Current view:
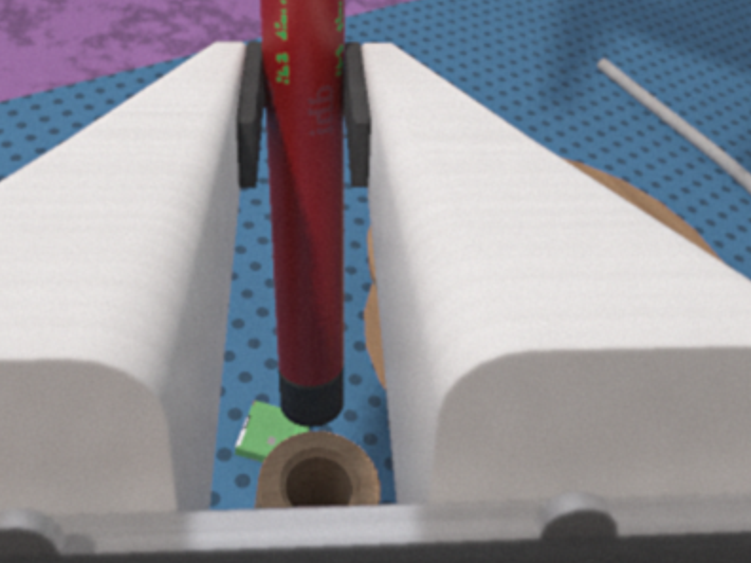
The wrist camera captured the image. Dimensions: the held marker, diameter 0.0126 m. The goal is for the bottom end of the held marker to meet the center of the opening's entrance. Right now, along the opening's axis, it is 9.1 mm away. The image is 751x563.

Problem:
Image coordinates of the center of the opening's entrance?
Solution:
(320, 483)
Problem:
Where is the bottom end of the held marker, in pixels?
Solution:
(312, 405)
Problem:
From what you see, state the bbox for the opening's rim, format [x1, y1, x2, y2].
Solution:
[286, 453, 353, 516]
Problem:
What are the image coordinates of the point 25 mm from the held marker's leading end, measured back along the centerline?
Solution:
(309, 307)
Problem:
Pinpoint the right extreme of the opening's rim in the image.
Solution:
(353, 490)
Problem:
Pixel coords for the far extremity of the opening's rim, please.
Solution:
(325, 454)
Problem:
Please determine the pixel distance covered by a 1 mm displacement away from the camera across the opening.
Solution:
4.8
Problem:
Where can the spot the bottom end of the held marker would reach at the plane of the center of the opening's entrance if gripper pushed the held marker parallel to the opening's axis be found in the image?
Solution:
(306, 433)
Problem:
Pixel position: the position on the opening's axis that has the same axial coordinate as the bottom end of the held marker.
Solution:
(326, 456)
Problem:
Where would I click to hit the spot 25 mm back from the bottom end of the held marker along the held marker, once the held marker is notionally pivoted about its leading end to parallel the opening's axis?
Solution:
(328, 319)
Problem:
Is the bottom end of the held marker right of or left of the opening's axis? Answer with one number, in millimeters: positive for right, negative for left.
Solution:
-4.5
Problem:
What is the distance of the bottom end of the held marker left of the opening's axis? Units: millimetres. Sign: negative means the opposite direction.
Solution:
4.5
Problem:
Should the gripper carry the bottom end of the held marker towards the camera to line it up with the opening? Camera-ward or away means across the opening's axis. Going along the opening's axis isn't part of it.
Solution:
yes
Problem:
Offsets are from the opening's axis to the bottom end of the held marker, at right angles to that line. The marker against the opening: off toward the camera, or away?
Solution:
away
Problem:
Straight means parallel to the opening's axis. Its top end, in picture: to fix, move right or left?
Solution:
right
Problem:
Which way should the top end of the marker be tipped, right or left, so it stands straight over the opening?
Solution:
It should be tipped right.
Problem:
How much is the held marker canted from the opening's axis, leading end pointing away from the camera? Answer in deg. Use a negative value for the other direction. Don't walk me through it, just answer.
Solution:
-5
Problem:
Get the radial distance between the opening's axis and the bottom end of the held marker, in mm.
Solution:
11.1
